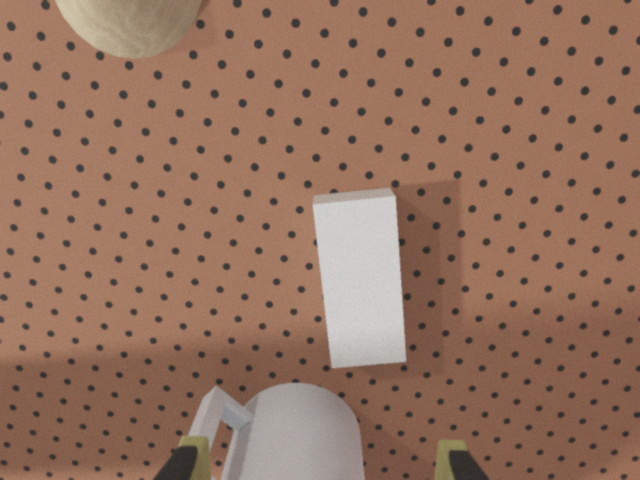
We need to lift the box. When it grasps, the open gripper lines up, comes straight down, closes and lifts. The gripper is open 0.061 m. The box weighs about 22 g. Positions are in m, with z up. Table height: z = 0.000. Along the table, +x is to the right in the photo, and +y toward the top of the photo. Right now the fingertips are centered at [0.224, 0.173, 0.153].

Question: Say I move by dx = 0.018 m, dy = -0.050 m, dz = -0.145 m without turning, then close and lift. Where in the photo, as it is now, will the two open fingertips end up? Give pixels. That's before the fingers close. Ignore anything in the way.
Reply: [303, 351] and [407, 353]

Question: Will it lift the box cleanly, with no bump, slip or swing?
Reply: Yes

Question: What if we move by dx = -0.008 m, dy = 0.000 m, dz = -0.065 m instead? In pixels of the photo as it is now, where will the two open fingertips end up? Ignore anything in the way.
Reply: [226, 342] and [379, 344]

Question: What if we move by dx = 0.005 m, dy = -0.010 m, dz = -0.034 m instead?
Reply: [249, 414] and [426, 417]
